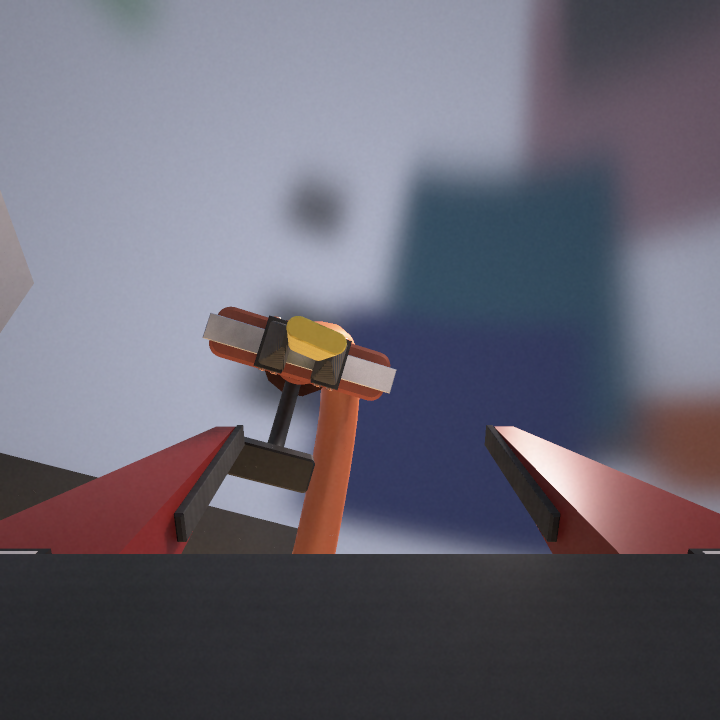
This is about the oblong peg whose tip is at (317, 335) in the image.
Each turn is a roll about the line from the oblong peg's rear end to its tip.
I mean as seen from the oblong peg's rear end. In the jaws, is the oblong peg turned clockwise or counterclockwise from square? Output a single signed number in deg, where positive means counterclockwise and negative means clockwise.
+6.0

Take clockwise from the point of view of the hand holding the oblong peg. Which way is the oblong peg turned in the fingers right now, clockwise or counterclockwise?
Counterclockwise
